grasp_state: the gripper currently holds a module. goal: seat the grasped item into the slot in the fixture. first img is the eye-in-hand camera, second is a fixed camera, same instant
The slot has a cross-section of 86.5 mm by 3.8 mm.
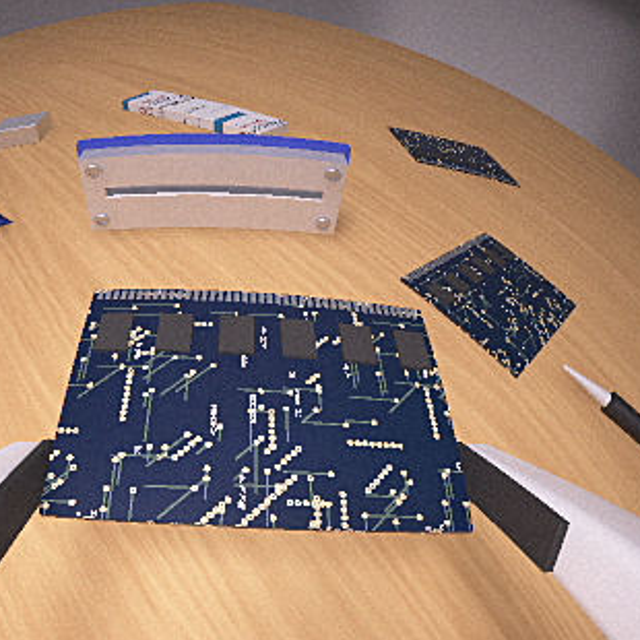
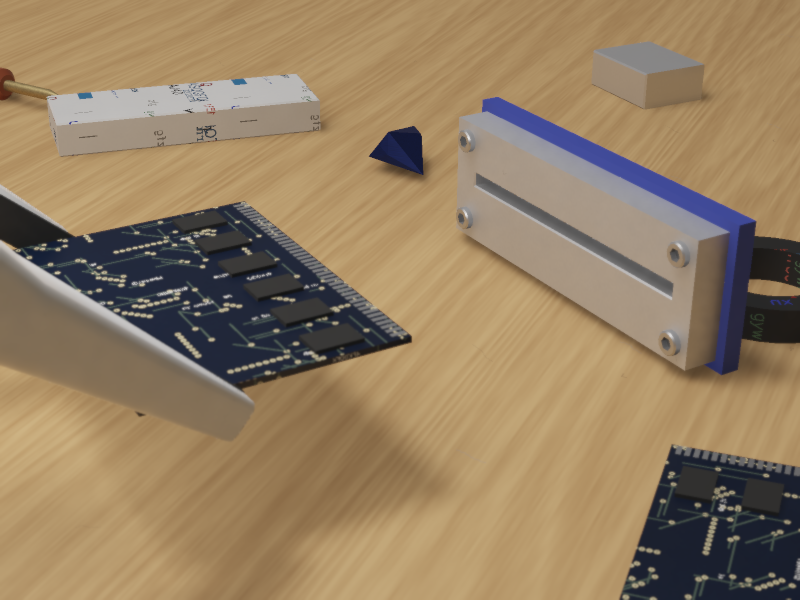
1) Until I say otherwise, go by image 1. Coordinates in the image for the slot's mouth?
(214, 189)
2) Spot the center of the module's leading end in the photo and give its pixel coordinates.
(261, 294)
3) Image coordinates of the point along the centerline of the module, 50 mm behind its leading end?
(265, 475)
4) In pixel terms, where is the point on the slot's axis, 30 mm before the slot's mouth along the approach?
(213, 228)
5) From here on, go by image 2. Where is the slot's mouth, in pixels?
(564, 230)
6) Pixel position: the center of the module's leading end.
(320, 264)
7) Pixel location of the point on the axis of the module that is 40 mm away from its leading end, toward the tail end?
(158, 303)
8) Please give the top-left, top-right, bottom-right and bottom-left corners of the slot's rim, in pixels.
(474, 173), (672, 284), (670, 297), (474, 185)
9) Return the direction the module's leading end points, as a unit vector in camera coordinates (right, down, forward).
[0.87, -0.22, 0.45]
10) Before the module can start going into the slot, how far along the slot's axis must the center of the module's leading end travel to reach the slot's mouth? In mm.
81.0 mm
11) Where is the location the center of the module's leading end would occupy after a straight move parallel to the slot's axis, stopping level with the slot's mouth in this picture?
(597, 198)
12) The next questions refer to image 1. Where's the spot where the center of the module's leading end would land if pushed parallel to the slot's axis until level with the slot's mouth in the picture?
(248, 160)
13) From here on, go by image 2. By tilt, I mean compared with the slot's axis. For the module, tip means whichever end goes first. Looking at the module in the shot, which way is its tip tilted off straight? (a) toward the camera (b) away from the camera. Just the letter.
a
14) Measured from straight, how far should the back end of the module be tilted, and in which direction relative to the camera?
2°, toward the camera
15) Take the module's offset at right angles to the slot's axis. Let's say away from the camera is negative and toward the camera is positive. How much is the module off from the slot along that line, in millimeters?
+17.6 mm
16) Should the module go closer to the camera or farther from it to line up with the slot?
Farther
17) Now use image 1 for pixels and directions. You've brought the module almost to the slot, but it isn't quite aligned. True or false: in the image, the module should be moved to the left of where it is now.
True
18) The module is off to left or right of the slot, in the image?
Right
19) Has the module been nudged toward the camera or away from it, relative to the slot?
Toward it
